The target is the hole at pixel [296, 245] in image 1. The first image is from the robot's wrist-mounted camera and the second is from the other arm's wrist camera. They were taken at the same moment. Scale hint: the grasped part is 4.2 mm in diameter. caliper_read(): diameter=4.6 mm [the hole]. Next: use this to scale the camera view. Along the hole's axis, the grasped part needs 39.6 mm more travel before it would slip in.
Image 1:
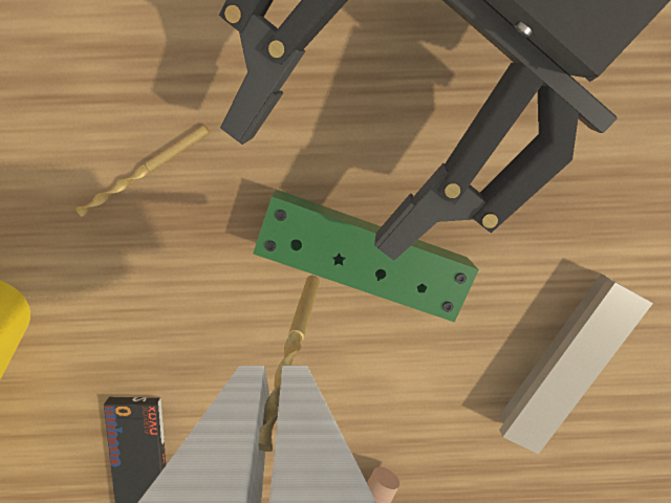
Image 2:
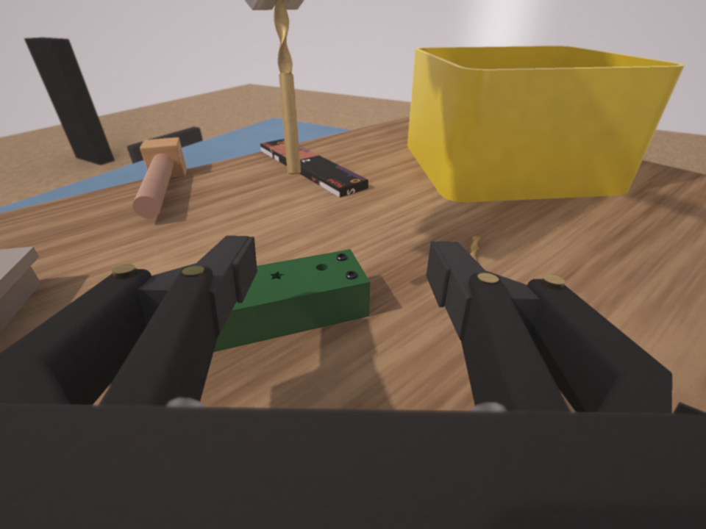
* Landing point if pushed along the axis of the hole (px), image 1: (316, 245)
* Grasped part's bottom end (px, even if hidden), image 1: (313, 280)
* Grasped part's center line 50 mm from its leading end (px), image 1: (277, 398)
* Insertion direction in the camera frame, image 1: [-0.01, -0.28, 0.96]
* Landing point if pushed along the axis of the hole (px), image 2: (304, 274)
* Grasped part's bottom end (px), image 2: (294, 173)
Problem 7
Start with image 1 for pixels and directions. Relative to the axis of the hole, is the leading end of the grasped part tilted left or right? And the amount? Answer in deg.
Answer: Right, 5°
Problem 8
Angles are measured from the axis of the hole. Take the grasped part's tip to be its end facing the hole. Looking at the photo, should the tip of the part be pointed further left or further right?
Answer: It should be pointed further left.
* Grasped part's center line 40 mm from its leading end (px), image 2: (282, 27)
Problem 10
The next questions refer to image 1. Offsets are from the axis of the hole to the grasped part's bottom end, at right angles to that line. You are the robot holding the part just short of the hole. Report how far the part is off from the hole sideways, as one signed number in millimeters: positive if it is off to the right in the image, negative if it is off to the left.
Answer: +7.7 mm
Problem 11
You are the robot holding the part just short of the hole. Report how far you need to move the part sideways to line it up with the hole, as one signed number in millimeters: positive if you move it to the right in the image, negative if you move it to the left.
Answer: -7.7 mm
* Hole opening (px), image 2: (321, 267)
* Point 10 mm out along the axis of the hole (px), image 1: (294, 252)
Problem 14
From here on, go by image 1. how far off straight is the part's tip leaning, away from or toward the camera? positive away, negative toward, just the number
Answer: -13°
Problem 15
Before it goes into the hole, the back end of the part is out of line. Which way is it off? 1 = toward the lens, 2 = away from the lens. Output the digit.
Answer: 2
